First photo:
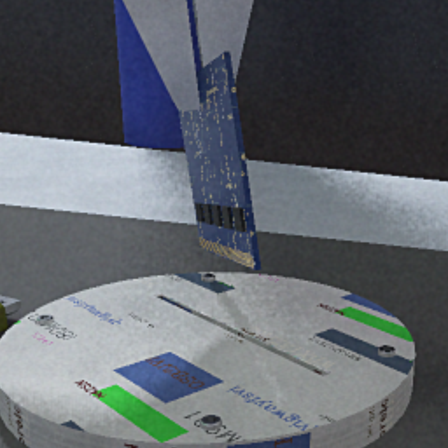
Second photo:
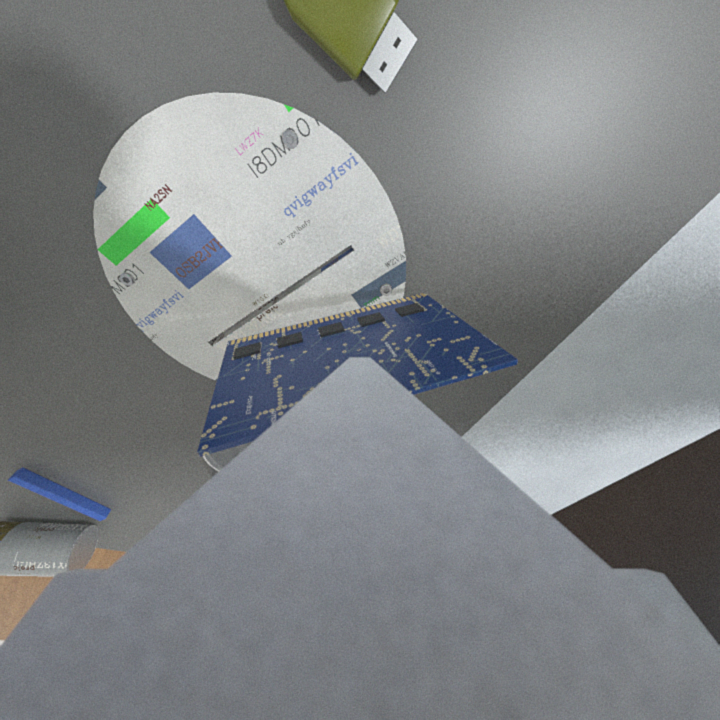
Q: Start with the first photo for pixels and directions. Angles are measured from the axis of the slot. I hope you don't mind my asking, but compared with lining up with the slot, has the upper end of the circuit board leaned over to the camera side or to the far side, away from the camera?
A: Far side
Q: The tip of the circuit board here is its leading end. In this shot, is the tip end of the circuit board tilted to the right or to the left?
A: It's tilted to the right.
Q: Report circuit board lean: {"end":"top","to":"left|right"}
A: {"end":"top","to":"left"}
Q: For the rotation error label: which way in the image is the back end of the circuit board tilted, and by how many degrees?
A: Left, 7.7°
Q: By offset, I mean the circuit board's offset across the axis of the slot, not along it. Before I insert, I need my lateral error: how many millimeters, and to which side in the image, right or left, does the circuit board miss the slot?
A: 2 mm, left
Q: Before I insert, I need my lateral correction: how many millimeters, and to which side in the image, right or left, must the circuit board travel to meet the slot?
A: 2 mm, right
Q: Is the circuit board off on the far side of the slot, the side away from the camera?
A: Yes
